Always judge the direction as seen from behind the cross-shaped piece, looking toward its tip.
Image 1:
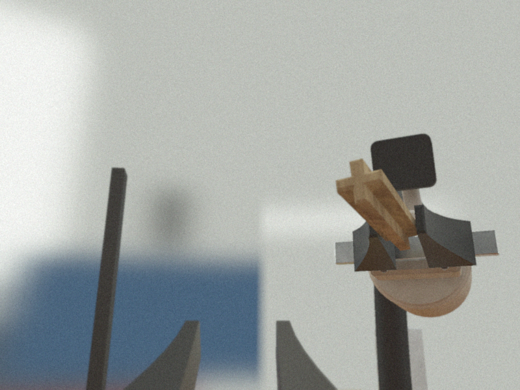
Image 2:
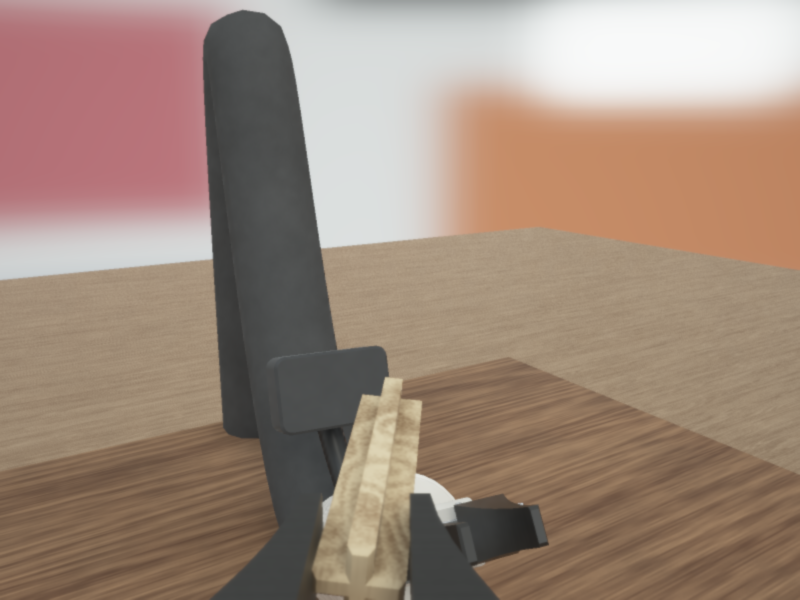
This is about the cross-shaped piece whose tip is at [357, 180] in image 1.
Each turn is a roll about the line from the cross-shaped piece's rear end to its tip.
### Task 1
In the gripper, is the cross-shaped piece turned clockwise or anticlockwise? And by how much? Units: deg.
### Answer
Clockwise, 5°

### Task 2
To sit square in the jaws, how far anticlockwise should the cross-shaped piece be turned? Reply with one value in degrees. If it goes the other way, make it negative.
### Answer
5
